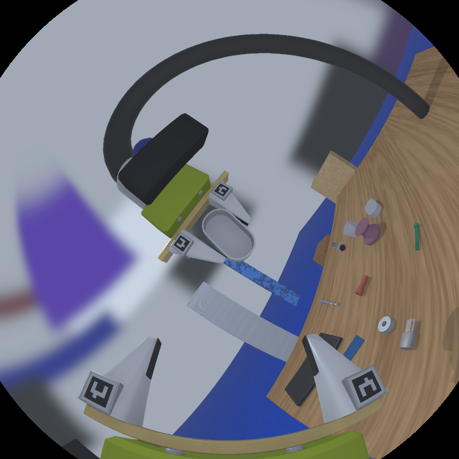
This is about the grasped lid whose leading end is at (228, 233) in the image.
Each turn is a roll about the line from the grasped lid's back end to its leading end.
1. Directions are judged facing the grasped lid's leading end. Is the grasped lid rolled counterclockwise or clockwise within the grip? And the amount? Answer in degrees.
12.6° clockwise

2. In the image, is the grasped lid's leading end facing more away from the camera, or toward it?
Toward
